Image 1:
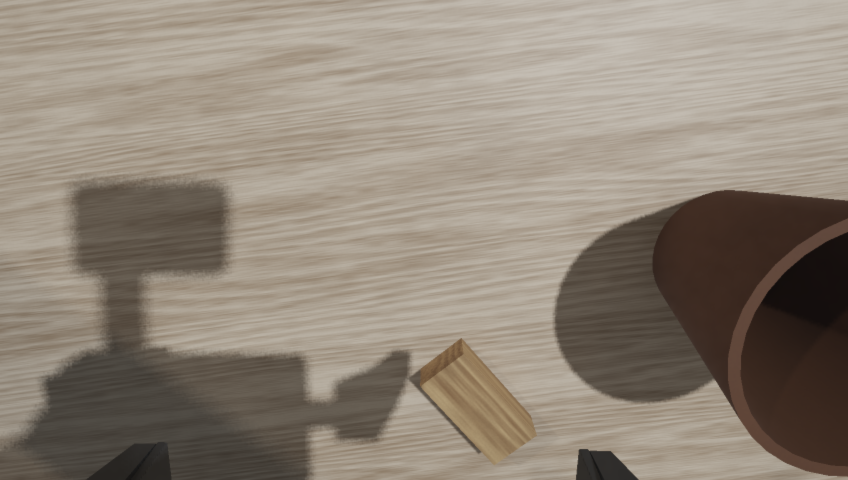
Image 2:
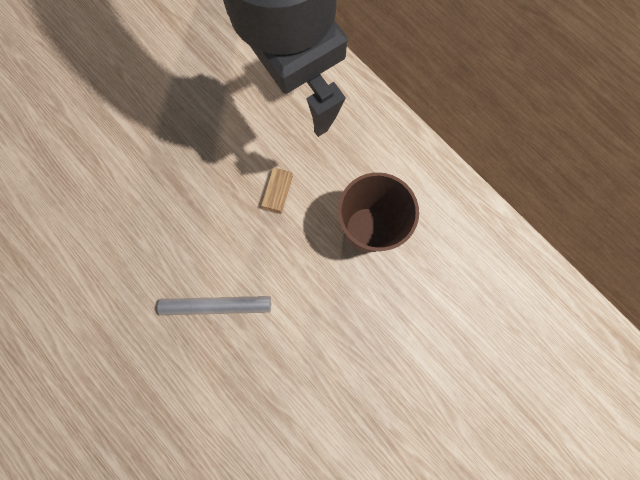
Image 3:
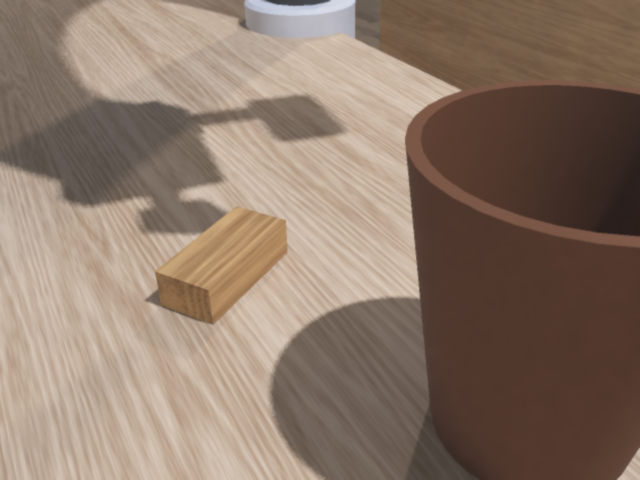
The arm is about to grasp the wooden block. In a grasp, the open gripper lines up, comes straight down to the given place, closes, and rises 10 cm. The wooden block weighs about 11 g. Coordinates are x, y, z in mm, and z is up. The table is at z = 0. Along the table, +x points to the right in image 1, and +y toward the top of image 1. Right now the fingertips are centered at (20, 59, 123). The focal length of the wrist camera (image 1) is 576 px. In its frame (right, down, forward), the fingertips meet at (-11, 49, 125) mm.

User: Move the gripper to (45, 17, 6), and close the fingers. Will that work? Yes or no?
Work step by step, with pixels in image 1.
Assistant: Open fingertips: (354, 371) and (558, 374)
Their height above the table: 6 mm
Way in: clear.
The fingers overlap it by 10 mm from their tips.
Width at the pads: 32 mm
Once gripped, the pads press on it about 10° from head-on.
Weight: about 11 g
Center of mass: (477, 401), 15 mm horizontally from the middle of where it's gripped
The pads can hold that.
Answer: Yes

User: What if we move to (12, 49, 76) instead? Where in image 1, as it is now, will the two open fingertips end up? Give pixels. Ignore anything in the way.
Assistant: (213, 387) and (507, 392)

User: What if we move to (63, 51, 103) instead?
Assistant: (374, 437) and (721, 443)

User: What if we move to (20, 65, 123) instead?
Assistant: (167, 436) and (578, 443)

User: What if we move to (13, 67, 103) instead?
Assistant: (169, 381) and (527, 387)

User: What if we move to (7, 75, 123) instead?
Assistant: (100, 395) and (520, 402)
